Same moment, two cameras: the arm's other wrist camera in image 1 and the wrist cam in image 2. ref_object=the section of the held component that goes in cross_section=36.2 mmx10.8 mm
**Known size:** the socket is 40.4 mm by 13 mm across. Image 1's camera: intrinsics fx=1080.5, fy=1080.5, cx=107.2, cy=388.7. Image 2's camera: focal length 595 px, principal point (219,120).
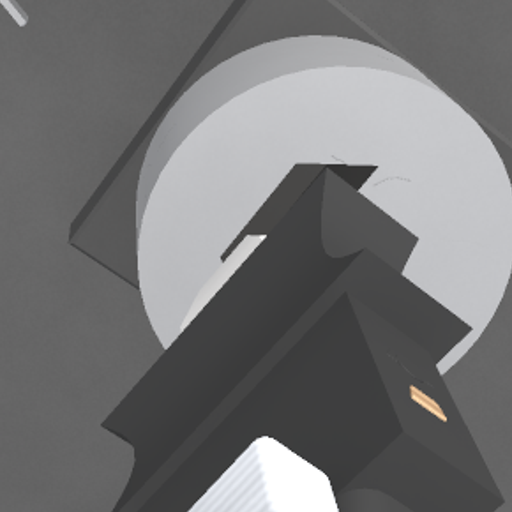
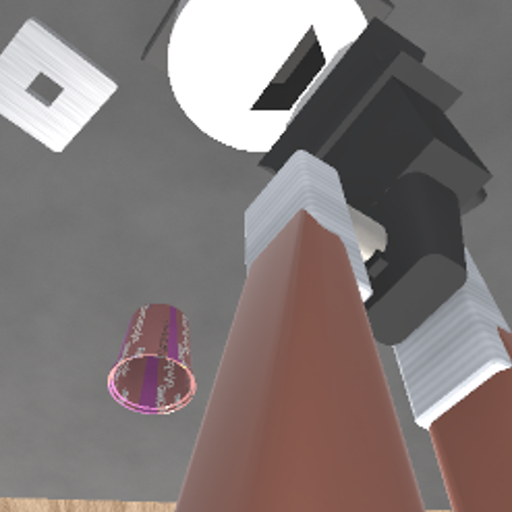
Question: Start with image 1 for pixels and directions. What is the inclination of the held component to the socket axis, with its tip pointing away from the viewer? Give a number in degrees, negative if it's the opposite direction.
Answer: -3

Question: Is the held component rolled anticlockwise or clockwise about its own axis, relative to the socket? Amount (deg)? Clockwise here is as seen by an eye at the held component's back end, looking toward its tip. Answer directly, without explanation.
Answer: 1° clockwise
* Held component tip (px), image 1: (237,272)
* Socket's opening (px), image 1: (283,229)
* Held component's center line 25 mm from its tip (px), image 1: (251,336)
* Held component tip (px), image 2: (326,81)
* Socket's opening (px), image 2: (293,78)
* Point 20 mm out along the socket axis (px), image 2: (299,102)
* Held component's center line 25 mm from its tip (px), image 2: (337,111)
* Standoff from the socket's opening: 0.0124 m
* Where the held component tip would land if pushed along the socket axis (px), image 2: (321,66)
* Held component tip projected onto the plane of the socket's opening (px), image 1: (231,248)

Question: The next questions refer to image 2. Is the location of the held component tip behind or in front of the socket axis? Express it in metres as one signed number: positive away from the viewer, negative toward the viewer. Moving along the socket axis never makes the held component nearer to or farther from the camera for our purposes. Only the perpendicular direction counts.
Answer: -0.0012
